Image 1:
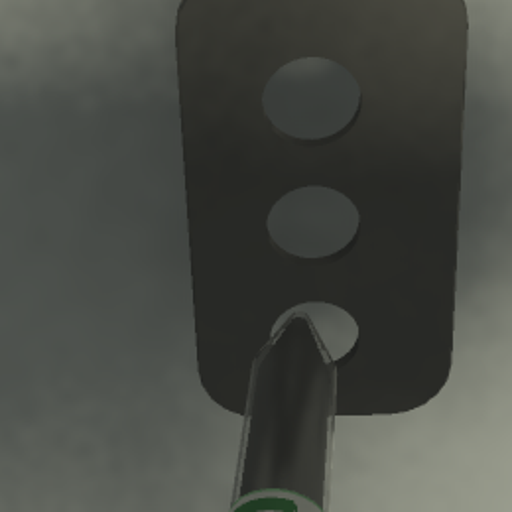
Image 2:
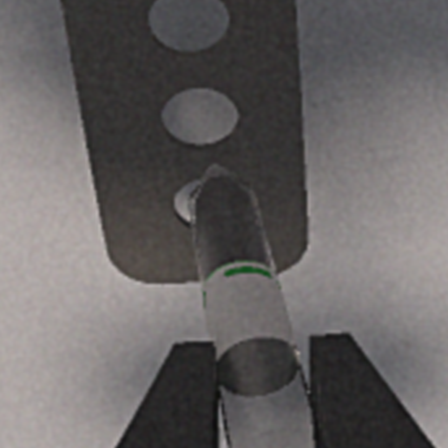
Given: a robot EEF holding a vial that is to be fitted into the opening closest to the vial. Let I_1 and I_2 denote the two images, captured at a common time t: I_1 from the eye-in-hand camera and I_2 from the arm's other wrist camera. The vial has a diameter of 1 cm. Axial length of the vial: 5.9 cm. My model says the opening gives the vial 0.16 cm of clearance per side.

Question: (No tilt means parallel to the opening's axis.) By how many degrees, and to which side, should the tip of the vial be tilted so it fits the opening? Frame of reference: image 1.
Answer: 7° to the left
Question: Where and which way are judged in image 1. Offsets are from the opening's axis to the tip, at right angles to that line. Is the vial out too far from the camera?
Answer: Yes
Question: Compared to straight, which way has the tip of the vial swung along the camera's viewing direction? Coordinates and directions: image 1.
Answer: Toward the camera
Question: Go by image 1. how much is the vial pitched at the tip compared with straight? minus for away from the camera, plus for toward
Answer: +4°
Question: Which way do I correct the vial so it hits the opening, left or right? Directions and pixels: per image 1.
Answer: right
